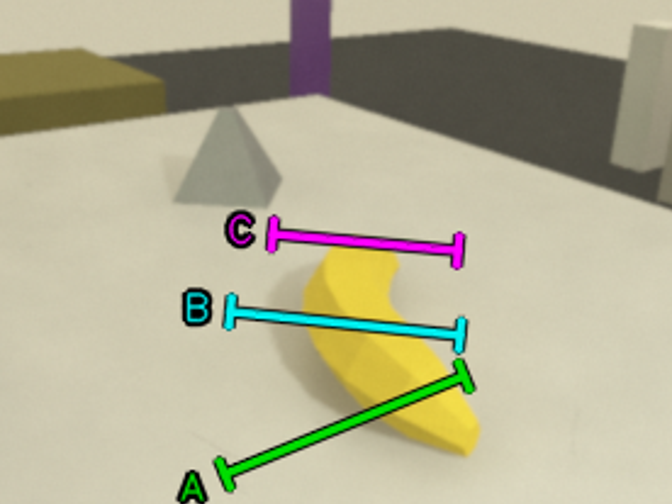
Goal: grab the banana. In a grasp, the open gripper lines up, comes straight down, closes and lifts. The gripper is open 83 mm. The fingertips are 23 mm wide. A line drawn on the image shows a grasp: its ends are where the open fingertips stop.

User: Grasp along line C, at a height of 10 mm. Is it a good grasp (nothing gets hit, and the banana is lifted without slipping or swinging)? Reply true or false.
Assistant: false
